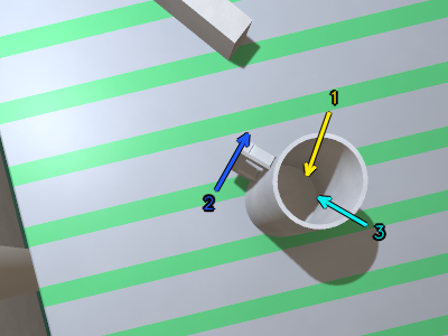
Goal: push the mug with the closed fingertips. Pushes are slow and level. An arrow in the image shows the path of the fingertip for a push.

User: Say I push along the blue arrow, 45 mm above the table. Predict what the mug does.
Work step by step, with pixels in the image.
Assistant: The push goes from (216, 189) to (247, 135).
In the image, it goes mostly up.
The center of mass is at (289, 189). Projected to the push's height, it's at (295, 186).
The push's line passes left of the center of mass.
Pushing up, left of the center of mass, turns it clockwise.
Answer: It slides, and turns clockwise by about 30° (seen from above).
